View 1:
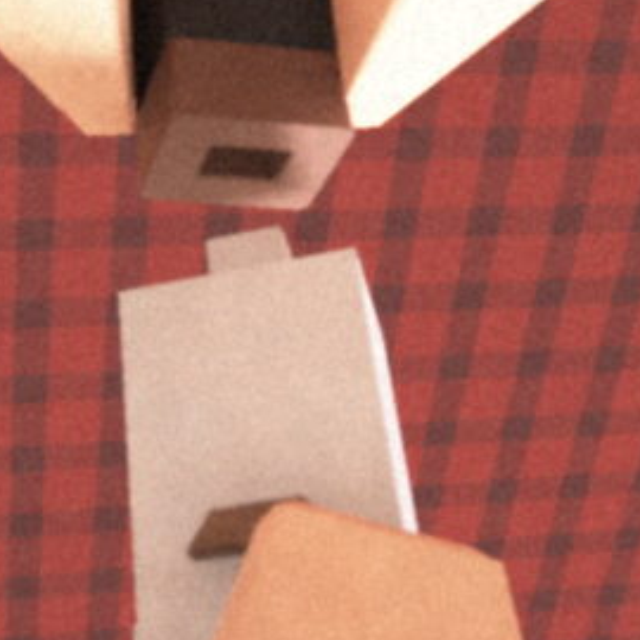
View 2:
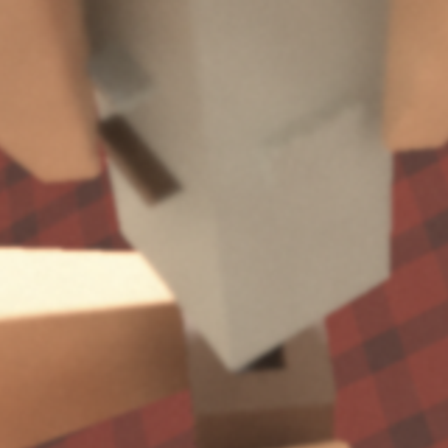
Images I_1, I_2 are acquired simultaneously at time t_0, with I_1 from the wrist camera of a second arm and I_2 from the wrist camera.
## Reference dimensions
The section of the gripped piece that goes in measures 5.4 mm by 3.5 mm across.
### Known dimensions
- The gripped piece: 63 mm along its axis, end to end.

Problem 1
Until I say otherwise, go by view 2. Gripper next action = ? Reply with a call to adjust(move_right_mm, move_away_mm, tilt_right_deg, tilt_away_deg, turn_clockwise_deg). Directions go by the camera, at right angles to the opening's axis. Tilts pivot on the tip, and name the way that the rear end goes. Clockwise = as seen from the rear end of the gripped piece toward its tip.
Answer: adjust(-0.1, 0.4, 2, 0, 28)
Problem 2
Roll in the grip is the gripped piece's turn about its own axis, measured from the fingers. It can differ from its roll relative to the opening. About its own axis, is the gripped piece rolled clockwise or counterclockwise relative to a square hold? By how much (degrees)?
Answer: counterclockwise, 28°
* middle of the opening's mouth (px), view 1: (244, 165)
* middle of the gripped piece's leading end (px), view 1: (248, 244)
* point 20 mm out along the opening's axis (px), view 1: (273, 422)
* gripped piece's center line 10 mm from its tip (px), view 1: (264, 372)
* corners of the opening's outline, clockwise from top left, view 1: (212, 146), (292, 153), (275, 182), (197, 177)
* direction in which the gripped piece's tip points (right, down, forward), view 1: [-0.07, -0.81, 0.58]
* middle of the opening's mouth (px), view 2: (256, 337)
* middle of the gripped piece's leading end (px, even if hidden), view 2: (255, 296)
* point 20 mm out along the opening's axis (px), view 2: (252, 191)
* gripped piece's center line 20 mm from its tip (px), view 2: (242, 138)
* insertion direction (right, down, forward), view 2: [0.08, 0.66, 0.75]
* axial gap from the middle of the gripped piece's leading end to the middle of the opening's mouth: 7 mm
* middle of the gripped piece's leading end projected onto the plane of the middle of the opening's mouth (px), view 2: (256, 341)
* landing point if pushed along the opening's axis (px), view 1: (239, 165)
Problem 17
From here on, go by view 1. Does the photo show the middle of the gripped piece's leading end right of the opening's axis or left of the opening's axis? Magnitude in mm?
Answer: 0 mm
